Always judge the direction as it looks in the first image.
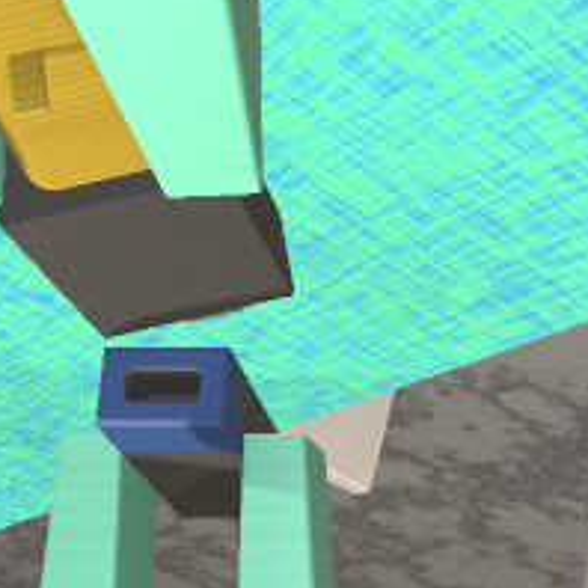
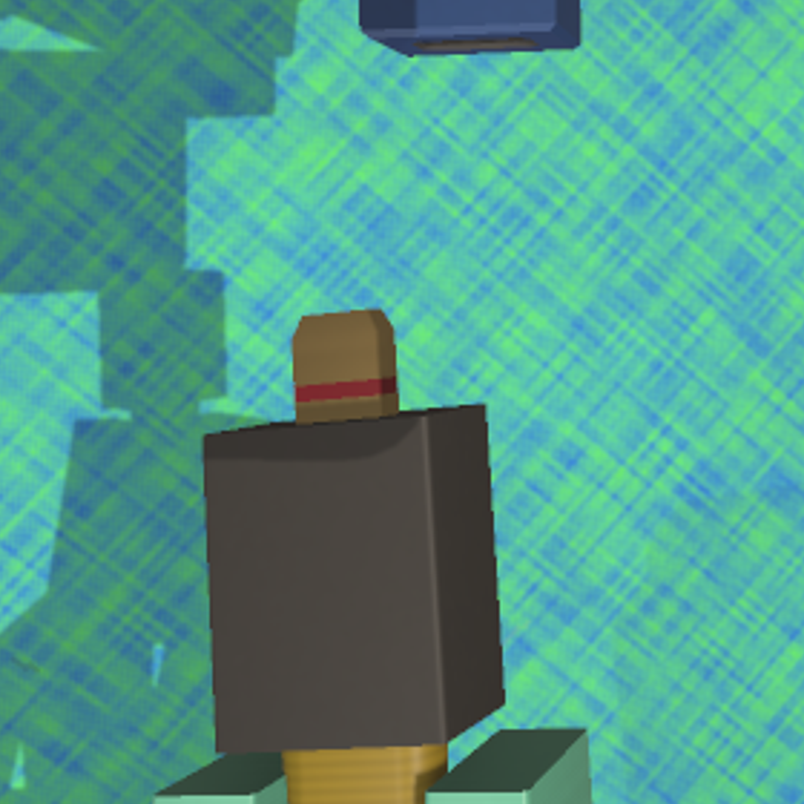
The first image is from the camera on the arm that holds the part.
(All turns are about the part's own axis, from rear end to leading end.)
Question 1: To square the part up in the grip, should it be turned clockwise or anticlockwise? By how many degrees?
Clockwise, 9 degrees
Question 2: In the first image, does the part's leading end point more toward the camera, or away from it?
Away
